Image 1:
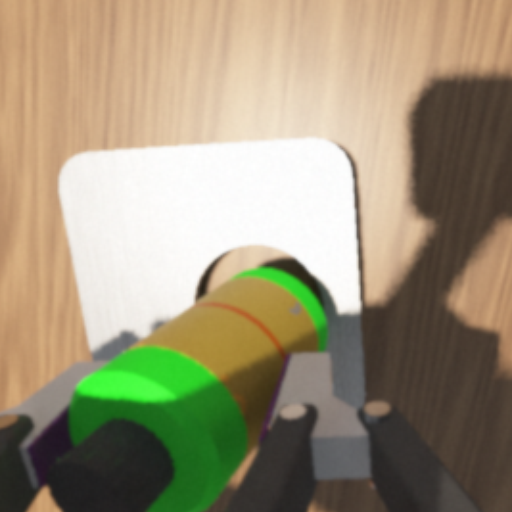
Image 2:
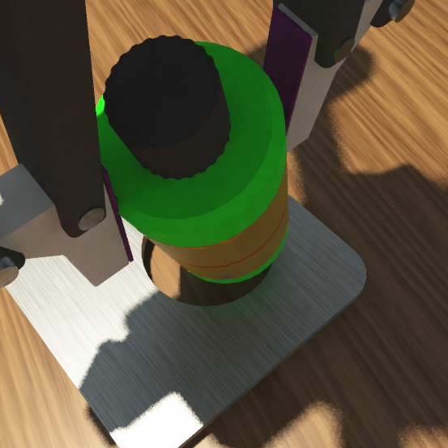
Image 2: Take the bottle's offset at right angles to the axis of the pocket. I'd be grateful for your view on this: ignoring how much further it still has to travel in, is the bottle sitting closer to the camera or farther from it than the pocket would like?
farther

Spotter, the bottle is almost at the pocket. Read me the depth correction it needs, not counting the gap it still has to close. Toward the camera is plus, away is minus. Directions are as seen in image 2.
+2 mm

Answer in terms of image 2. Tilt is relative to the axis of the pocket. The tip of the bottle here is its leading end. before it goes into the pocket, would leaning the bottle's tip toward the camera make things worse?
no

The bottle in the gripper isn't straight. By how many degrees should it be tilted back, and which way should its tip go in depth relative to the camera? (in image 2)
18°, tip toward the camera

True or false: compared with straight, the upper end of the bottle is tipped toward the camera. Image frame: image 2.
True

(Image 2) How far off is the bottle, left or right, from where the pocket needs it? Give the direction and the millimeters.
6 mm right

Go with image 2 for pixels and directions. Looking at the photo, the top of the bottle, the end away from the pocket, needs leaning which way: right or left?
right
